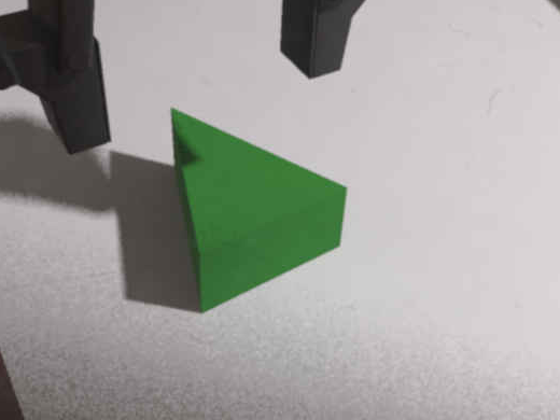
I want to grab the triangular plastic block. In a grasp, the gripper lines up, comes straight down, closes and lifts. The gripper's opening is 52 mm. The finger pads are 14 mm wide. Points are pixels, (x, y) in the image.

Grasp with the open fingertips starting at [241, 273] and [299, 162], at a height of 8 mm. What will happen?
A finger hits the triangular plastic block on the way in.
